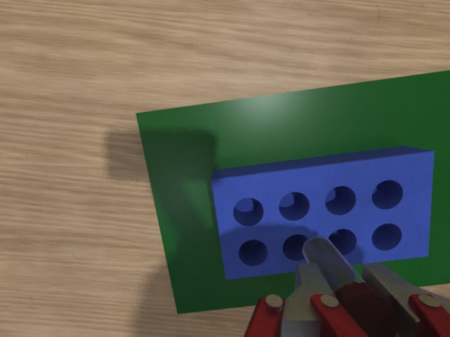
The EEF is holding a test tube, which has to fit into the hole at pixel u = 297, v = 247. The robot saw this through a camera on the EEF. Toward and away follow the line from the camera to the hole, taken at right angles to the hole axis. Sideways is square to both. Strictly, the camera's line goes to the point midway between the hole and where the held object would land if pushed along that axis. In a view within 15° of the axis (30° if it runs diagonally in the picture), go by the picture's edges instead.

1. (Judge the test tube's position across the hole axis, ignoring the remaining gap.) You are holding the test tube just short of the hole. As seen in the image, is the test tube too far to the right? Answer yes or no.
Yes
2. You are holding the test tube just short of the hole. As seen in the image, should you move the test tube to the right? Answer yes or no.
No
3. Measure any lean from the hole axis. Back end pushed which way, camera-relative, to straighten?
Away from the camera.
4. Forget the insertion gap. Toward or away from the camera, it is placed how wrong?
Too much toward the camera
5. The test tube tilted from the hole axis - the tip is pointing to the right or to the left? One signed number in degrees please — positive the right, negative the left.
1
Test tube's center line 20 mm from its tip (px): (332, 271)
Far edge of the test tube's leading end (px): (323, 259)
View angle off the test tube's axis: 30 deg
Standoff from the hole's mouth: 19.4 mm
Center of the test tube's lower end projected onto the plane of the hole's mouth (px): (304, 230)
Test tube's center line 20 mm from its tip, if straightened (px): (335, 275)
